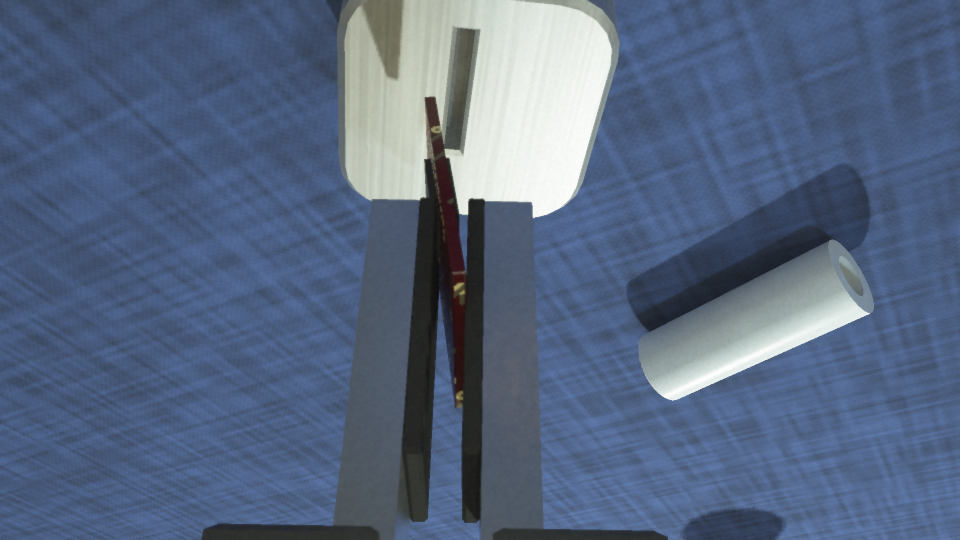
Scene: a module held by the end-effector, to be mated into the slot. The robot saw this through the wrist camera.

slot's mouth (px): (458, 96)
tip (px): (432, 163)
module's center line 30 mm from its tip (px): (452, 292)
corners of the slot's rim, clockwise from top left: (457, 30), (475, 32), (459, 153), (443, 151)
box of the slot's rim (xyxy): [443, 30, 475, 153]
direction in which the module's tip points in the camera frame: [-0.13, -0.65, 0.75]
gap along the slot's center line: 10.5 mm
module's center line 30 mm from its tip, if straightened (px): (422, 320)
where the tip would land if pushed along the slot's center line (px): (435, 117)
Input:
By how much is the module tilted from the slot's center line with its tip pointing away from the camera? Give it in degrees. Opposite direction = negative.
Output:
10.8
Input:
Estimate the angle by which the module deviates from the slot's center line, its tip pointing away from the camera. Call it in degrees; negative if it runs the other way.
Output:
10.8
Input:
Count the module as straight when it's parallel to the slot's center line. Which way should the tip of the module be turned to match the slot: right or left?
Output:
Right
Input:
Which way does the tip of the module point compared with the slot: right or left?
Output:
Left
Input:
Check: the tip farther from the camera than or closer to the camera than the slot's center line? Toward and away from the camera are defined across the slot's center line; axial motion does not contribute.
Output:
farther
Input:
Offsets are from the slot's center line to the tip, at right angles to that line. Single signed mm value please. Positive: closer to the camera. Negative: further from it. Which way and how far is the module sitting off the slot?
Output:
-4.8
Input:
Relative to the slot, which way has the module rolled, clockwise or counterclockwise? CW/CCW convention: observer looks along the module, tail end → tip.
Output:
counterclockwise
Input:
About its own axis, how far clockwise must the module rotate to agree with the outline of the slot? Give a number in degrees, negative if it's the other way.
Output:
5.7
